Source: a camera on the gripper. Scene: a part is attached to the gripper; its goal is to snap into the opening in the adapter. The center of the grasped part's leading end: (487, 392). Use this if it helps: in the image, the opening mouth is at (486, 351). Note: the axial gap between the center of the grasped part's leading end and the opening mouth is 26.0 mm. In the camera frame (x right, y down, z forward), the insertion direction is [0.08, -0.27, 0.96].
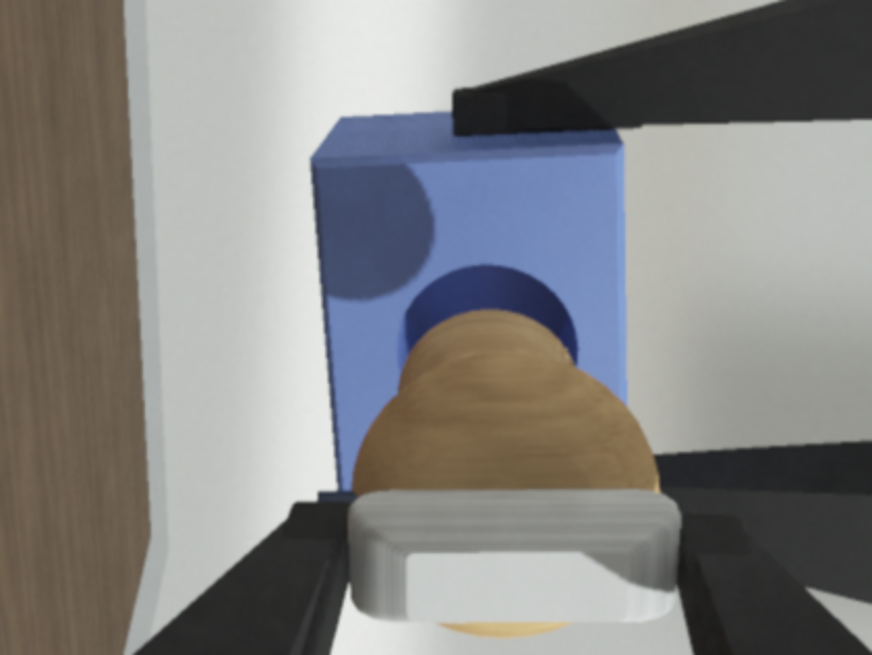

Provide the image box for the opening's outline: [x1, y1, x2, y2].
[396, 264, 577, 435]

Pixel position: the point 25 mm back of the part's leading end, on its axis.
(498, 461)

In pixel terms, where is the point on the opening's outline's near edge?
(487, 264)

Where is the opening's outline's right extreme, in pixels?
(578, 353)

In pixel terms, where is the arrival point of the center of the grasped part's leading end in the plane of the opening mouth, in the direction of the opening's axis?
(488, 337)

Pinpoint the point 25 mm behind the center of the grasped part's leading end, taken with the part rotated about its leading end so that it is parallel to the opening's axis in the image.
(487, 461)

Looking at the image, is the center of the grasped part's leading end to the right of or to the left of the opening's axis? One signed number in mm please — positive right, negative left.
0.2

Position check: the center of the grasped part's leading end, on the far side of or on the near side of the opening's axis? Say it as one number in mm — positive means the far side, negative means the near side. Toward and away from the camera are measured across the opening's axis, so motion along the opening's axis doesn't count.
-2.7

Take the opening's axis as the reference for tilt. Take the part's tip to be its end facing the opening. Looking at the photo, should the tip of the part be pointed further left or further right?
It should be pointed further right.

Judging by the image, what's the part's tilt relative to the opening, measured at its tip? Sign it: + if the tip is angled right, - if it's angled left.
-3°
